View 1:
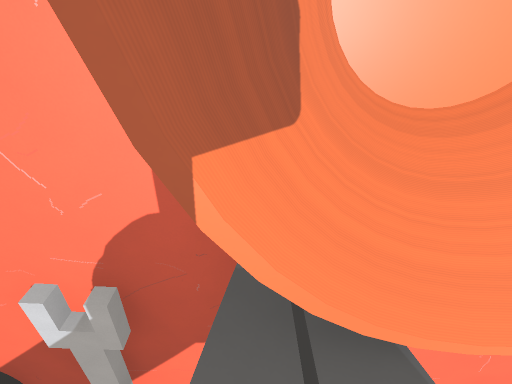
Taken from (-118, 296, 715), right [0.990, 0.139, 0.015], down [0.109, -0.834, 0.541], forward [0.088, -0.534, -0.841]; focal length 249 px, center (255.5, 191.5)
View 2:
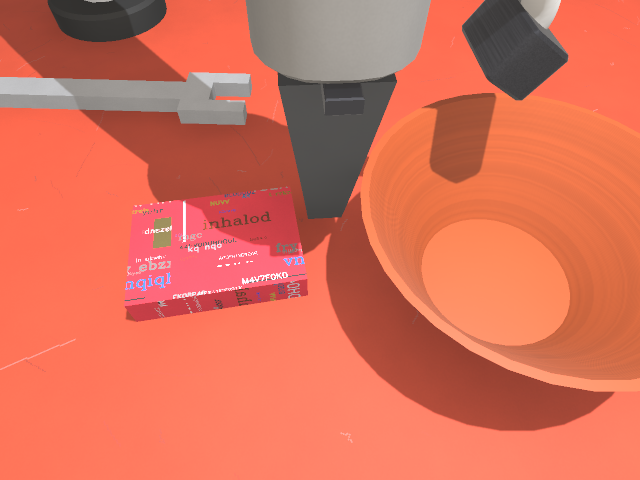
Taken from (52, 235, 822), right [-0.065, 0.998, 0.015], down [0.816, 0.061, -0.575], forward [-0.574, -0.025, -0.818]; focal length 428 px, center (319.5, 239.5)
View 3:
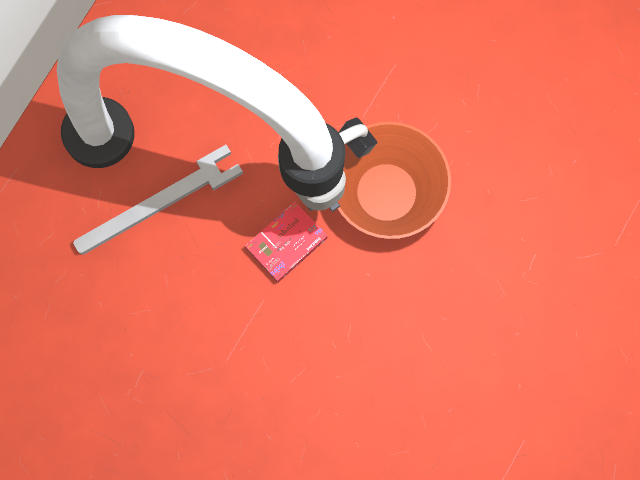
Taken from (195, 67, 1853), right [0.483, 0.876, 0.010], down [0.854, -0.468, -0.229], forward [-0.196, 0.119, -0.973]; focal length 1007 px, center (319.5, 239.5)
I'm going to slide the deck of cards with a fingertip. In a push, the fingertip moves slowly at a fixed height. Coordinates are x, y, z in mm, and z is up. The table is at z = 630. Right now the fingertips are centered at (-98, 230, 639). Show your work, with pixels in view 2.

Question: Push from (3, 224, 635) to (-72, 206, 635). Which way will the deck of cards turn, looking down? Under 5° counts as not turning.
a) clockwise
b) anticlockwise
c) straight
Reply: Center of mass: (218, 249)
Path: (295, 397) to (274, 249)
Looking along the push, its line passes 28 mm right of the center of mass.
Pushing on the right turns it counterclockwise.
Answer: b
